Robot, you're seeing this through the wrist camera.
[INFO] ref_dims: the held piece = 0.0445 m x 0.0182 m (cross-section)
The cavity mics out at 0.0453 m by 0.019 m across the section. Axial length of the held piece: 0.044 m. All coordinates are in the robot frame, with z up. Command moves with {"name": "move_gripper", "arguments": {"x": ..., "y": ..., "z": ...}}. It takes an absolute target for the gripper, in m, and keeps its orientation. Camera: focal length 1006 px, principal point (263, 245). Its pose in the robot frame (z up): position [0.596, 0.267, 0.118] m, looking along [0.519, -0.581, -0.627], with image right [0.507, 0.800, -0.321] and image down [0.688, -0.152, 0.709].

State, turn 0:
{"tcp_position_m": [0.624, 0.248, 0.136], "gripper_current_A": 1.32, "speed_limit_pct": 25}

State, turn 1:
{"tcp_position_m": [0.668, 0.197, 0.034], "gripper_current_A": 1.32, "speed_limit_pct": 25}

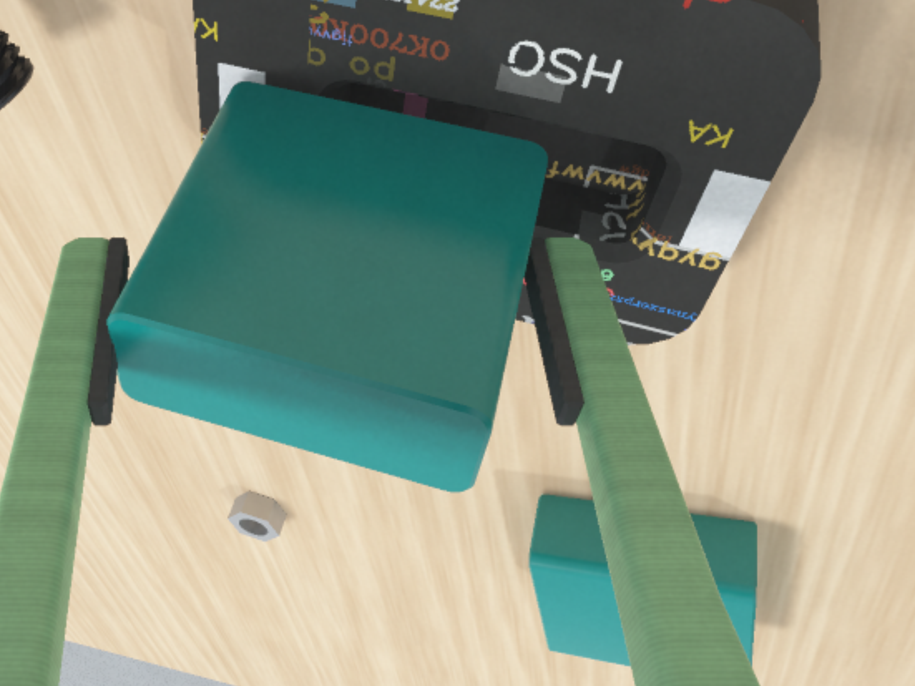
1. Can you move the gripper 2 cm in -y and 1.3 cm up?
{"name": "move_gripper", "arguments": {"x": 0.668, "y": 0.177, "z": 0.047}}
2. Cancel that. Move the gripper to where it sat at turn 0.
{"name": "move_gripper", "arguments": {"x": 0.624, "y": 0.248, "z": 0.136}}
